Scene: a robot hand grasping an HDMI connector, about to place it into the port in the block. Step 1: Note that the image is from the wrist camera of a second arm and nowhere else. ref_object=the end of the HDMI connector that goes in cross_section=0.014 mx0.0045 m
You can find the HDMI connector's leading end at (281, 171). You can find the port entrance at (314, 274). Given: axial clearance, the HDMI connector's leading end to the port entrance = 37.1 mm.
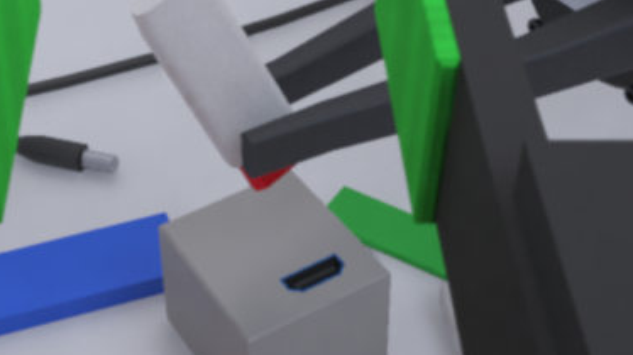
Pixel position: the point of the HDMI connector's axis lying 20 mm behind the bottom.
(236, 101)
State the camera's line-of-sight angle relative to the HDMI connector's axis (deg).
58
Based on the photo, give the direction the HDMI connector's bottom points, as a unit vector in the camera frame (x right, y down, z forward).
[0.48, 0.78, 0.39]
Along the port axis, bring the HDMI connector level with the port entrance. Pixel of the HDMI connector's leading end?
(283, 292)
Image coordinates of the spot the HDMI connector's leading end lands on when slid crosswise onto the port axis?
(314, 153)
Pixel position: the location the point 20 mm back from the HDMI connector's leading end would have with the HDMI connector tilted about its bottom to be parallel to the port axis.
(279, 97)
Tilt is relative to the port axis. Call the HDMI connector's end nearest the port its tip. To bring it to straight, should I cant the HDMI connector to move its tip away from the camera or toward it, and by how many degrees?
Tip away from the camera, 4°
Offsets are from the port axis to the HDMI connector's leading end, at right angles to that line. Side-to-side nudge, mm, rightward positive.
7.3 mm
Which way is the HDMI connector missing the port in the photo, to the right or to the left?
It's missing it to the left.
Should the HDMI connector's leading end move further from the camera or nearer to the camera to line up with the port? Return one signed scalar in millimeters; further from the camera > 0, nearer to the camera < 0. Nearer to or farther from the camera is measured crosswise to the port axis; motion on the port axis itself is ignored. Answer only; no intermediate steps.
5.6
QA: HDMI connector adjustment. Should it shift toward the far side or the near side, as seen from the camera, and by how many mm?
Far side, 5.6 mm
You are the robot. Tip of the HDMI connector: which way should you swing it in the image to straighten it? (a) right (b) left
b
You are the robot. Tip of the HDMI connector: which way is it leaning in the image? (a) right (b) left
a
